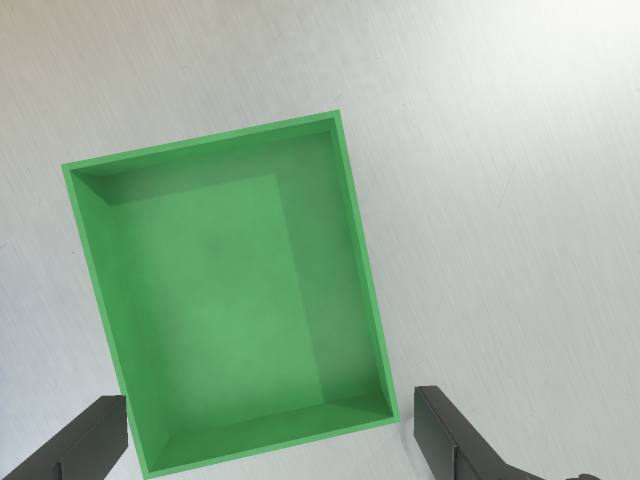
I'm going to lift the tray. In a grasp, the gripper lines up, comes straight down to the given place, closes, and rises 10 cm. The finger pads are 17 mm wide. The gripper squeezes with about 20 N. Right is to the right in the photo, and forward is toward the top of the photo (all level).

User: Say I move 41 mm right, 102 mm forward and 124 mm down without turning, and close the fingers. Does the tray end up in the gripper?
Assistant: Yes.

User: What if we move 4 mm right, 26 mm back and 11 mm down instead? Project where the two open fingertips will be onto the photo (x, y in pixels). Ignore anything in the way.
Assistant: (157, 471) and (414, 461)

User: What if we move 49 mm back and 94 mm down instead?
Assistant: (206, 411) and (364, 405)

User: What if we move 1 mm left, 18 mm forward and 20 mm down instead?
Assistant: (148, 345) and (396, 339)

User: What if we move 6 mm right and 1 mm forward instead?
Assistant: (146, 418) and (431, 408)

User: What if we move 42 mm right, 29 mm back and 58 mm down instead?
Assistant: (272, 408) and (459, 402)

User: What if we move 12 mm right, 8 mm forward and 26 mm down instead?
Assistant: (189, 363) and (423, 356)

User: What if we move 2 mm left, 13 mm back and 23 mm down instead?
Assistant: (151, 419) and (390, 411)

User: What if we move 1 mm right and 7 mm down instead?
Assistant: (139, 409) and (410, 401)
